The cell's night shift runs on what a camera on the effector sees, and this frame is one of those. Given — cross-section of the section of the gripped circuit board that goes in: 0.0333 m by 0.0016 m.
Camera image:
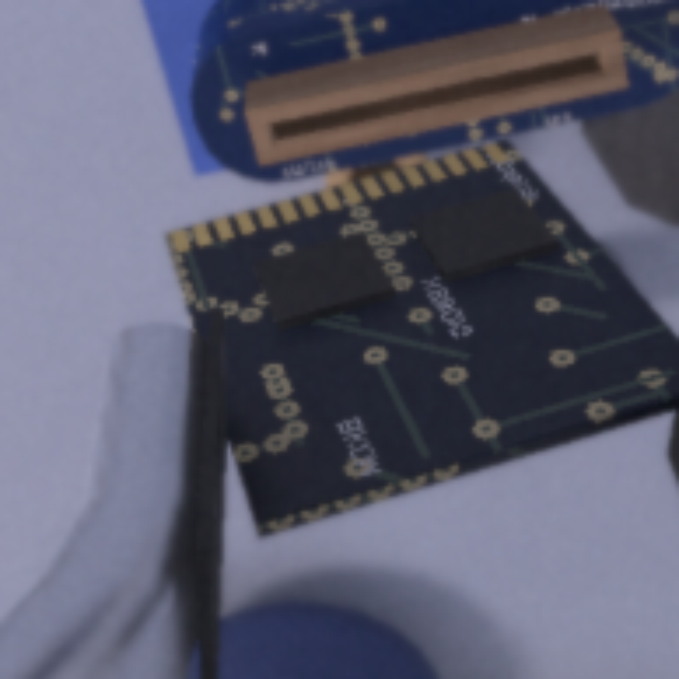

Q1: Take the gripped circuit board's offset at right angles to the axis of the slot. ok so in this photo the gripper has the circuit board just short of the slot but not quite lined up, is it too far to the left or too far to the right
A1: too far to the left

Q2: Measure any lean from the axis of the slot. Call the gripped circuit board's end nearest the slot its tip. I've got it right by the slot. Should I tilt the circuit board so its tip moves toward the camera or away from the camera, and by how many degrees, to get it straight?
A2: Tip away from the camera, 3°

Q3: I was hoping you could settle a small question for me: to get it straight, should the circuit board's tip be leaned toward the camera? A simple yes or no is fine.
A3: No

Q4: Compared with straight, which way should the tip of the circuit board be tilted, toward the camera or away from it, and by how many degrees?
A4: Away from the camera, 3°

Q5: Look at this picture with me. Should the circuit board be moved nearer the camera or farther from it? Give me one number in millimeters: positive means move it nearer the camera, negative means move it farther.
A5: +0.8 mm

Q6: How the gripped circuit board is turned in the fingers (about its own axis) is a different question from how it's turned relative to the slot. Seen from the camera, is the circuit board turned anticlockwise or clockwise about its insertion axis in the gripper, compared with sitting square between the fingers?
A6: Anticlockwise

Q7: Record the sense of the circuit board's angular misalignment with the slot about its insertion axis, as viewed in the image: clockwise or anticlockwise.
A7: clockwise

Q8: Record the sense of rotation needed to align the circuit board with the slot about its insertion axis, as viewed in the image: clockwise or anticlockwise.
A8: anticlockwise

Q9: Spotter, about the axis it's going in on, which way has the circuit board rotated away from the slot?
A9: Clockwise

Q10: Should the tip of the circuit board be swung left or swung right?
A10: It should be swung right.
